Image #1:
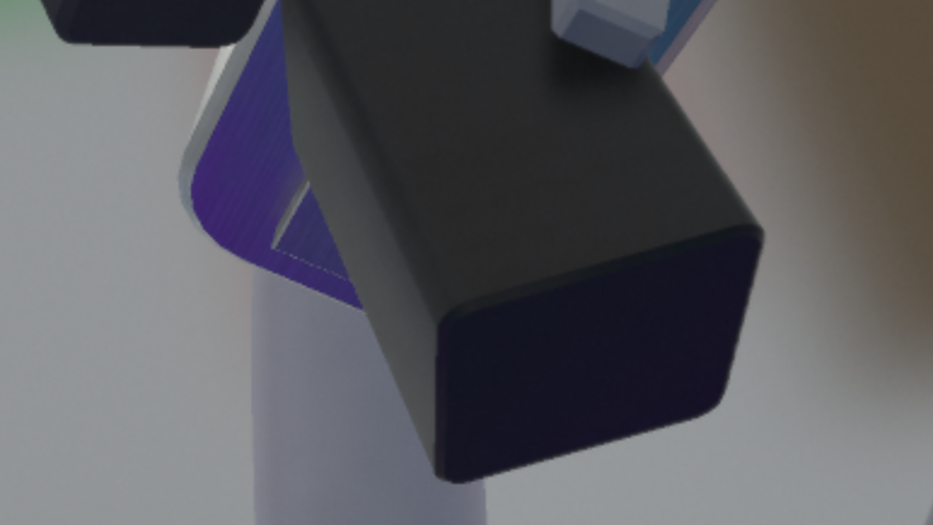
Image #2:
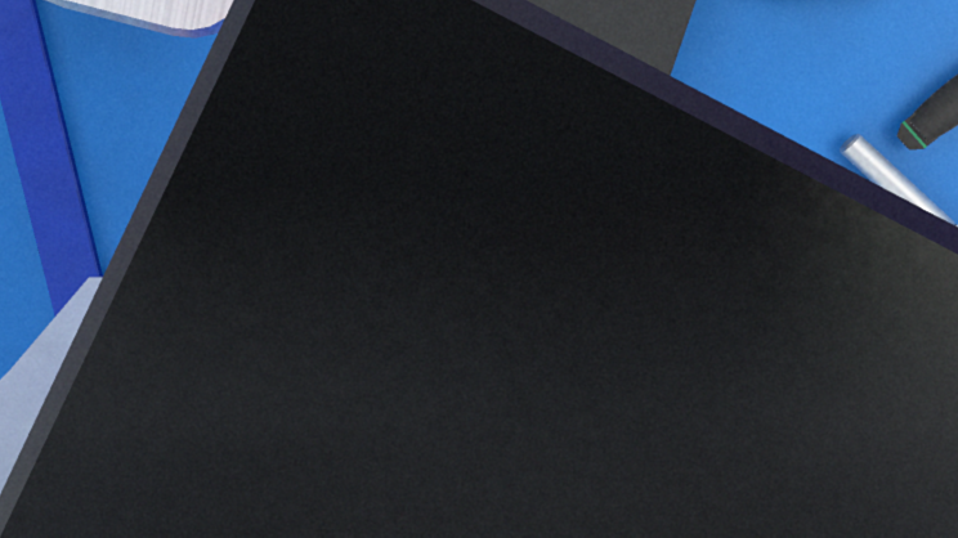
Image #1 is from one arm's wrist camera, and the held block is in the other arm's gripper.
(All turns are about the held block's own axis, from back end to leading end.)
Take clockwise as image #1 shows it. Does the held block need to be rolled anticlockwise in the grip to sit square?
no
